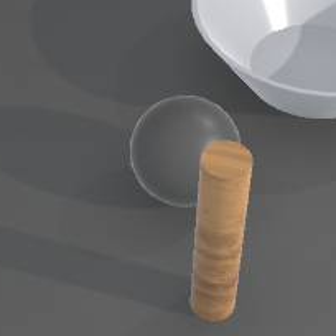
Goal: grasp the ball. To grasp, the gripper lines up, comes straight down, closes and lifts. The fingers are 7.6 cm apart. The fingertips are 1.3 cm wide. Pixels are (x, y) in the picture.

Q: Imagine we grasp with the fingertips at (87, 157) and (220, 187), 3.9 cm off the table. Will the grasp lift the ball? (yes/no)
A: no
